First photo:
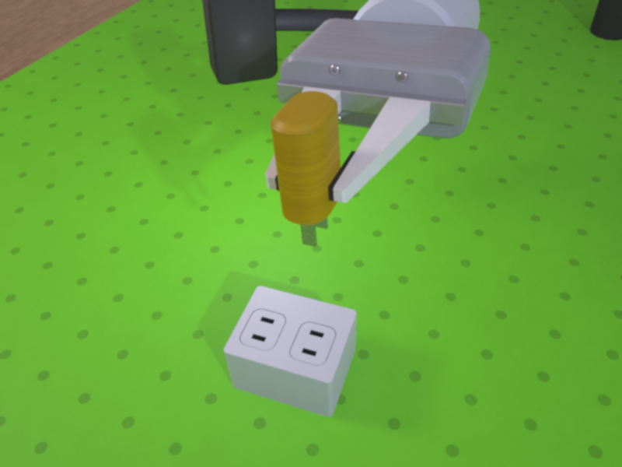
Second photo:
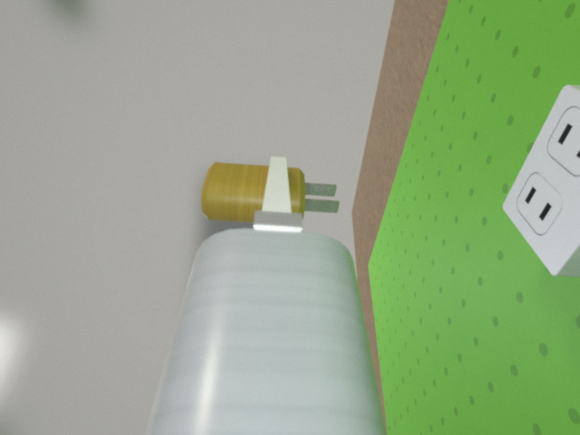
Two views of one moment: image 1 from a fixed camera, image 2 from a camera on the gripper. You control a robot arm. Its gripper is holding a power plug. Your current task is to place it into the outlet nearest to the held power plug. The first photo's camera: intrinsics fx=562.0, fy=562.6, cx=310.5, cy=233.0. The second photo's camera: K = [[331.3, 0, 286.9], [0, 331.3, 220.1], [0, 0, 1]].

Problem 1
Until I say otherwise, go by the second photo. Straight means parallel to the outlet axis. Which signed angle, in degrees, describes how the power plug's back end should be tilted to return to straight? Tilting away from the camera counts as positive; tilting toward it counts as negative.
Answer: +5°
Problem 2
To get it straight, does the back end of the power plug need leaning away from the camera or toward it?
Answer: Away from the camera
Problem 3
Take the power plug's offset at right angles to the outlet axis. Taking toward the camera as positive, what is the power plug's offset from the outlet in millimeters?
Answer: -6.0 mm
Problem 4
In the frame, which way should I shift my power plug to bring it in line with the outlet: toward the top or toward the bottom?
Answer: top
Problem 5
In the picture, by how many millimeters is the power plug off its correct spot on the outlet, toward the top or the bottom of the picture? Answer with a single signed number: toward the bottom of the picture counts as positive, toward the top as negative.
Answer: +2.4 mm
